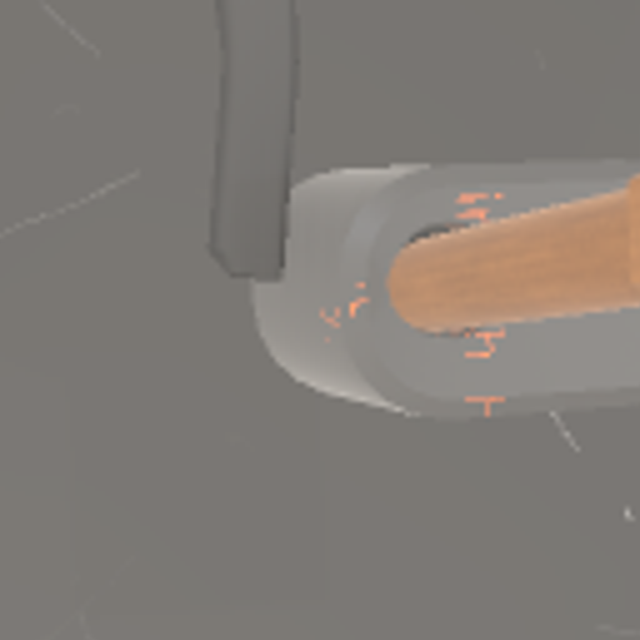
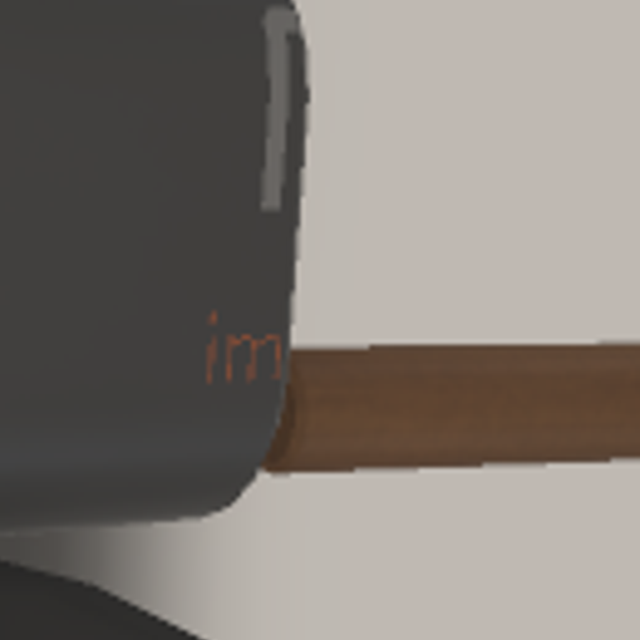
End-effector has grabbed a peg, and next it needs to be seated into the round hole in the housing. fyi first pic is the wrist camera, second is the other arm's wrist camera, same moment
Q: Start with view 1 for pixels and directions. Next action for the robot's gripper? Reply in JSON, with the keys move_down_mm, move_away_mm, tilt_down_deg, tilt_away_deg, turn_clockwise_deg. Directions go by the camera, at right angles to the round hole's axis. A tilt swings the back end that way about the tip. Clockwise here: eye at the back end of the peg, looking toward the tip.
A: {"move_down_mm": -0.4, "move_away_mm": 2.8, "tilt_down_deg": 5, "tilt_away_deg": 1, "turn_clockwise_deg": 0}
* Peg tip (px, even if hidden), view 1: (432, 284)
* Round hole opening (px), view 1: (449, 280)
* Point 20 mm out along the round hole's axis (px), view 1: (541, 289)
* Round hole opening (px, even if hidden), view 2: (202, 363)
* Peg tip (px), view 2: (263, 410)
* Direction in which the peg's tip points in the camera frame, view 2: [-0.90, -0.01, -0.44]
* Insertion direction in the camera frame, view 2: [-0.86, 0.01, -0.51]
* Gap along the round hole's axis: 4.6 mm
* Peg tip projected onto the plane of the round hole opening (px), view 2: (198, 414)
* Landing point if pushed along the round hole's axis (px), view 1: (414, 283)
